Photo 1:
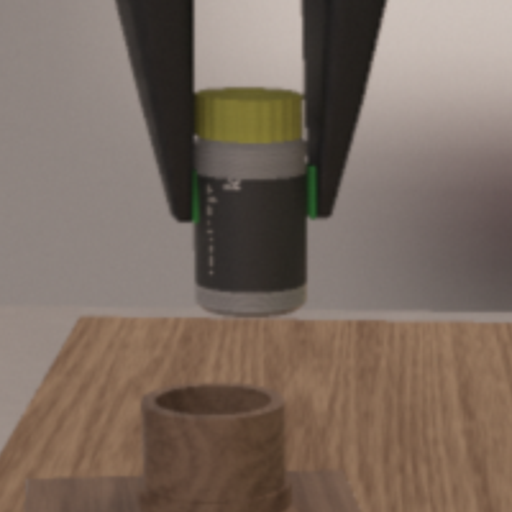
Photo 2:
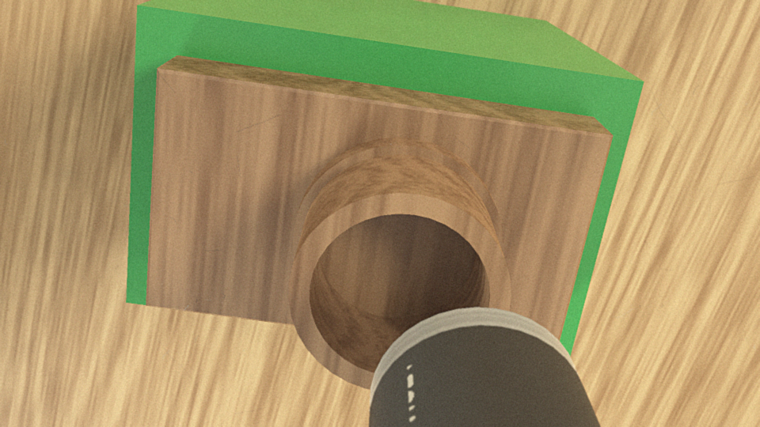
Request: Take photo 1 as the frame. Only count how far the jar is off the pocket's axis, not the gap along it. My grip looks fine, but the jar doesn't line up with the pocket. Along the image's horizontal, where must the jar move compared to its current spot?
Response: To the left of it.
